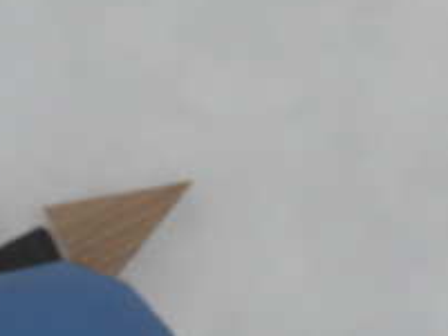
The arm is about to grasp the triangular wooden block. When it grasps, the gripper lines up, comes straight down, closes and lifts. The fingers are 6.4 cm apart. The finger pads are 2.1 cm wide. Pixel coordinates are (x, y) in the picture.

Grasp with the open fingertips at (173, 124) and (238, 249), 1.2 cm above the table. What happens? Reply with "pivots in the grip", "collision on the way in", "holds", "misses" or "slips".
holds
